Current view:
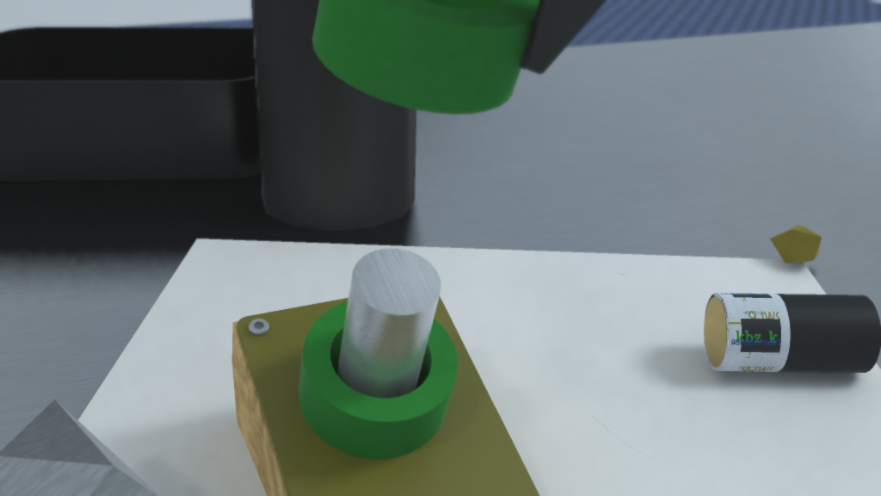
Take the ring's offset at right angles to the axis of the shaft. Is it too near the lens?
No
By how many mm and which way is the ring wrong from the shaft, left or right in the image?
5 mm left
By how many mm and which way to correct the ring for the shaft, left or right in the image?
5 mm right
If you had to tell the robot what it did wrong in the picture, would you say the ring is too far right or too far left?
I'd say it's too far left.
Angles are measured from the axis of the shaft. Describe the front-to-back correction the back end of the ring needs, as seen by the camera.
Leaning toward the camera
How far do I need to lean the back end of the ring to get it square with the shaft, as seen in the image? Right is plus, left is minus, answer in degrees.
-4°
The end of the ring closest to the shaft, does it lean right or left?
It leans left.
